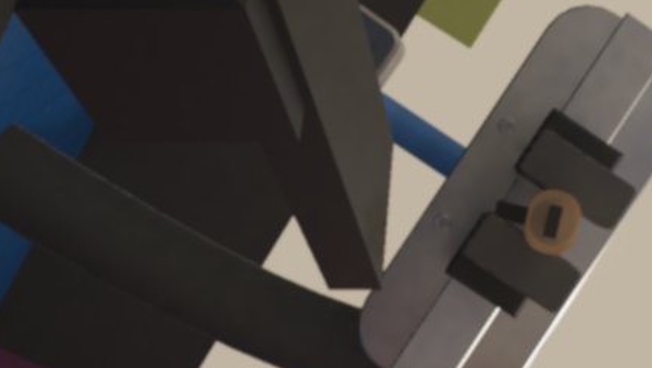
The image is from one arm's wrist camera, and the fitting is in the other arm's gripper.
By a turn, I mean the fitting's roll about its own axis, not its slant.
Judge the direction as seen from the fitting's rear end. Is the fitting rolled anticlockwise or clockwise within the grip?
clockwise
